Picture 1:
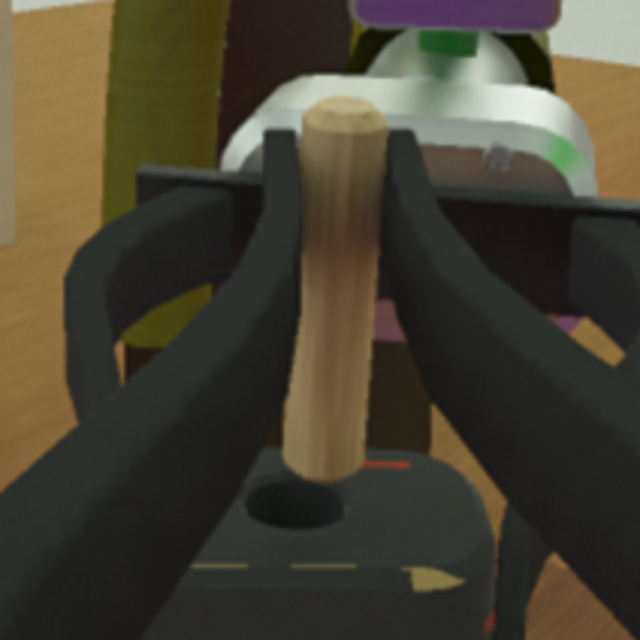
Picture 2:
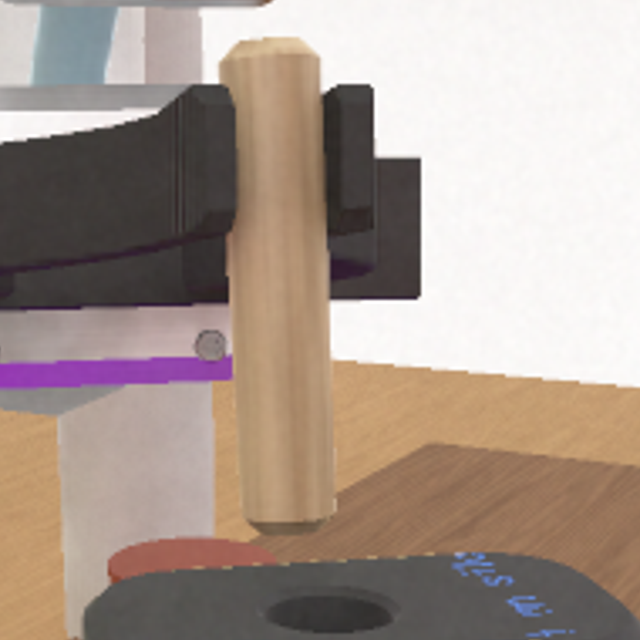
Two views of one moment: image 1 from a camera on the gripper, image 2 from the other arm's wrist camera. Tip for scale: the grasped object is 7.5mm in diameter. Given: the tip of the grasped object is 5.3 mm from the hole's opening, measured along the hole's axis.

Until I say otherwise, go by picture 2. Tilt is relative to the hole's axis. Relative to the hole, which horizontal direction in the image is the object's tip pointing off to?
Right

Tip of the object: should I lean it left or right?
Left.

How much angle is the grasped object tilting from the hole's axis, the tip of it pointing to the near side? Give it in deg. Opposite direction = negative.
5

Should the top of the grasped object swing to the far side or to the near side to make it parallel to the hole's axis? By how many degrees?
Near side, 5°

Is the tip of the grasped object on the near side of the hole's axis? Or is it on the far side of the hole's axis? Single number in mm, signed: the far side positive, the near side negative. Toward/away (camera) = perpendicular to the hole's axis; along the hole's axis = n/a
3

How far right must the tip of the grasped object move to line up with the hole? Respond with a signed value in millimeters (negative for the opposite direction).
3

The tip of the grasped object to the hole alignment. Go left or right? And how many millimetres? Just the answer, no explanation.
Right, 3 mm

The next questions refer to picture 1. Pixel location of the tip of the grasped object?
[322, 468]

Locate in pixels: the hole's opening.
[295, 499]

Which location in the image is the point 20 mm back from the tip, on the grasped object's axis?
[335, 270]

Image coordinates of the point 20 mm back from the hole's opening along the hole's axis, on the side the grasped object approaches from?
[298, 300]

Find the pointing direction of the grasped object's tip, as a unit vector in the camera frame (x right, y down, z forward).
[-0.04, 0.97, 0.25]

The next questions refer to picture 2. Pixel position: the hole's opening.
[328, 608]

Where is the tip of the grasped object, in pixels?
[289, 529]

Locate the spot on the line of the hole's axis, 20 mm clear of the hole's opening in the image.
[335, 347]

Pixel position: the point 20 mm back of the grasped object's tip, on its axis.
[277, 265]

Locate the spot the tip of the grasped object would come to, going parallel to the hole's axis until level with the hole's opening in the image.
[287, 593]

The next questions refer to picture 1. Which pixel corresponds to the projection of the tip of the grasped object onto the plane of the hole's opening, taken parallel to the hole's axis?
[321, 520]
